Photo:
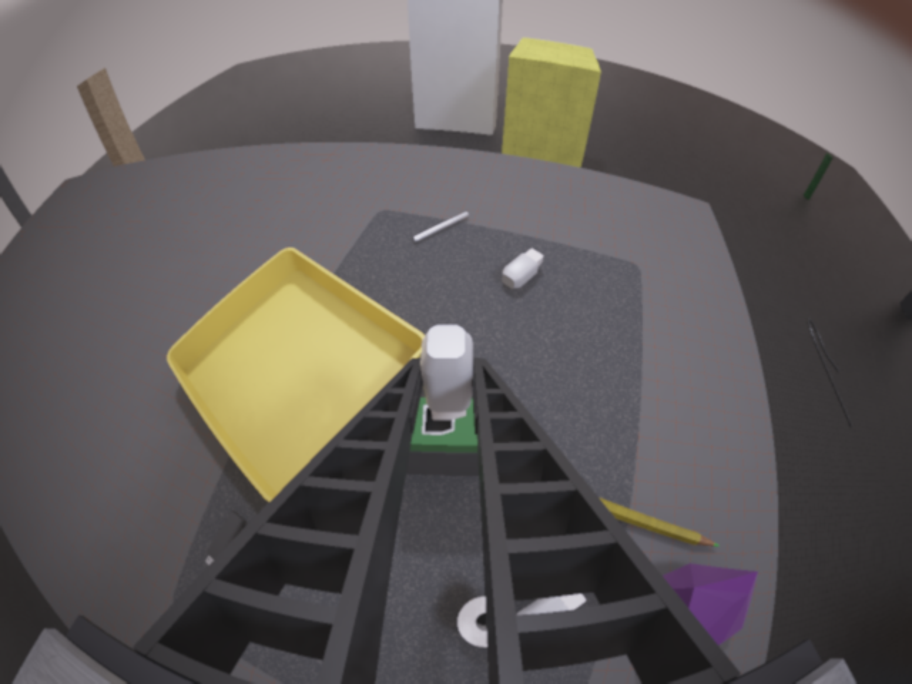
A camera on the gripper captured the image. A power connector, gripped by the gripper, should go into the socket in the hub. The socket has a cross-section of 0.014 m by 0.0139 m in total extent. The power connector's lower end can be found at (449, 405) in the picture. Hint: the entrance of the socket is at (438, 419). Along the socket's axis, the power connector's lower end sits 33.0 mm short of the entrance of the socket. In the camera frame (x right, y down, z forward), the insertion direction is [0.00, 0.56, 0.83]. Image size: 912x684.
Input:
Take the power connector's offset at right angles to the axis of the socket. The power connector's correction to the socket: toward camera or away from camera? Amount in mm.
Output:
Away from camera, 7 mm.

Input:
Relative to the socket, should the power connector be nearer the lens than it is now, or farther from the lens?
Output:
Farther

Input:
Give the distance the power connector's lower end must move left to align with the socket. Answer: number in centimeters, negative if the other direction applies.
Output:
0.6

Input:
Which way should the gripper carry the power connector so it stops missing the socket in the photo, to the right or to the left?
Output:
It should carry it to the left.

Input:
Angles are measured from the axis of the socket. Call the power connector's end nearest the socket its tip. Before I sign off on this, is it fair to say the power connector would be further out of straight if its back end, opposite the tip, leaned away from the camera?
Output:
Yes

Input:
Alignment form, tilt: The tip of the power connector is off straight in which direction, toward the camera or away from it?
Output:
The tip is off straight by 6° toward the camera.

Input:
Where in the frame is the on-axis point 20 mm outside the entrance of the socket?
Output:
(436, 404)

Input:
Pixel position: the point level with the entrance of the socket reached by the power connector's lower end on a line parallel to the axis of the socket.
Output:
(451, 431)

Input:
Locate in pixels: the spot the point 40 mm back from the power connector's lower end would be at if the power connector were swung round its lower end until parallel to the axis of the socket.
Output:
(446, 357)
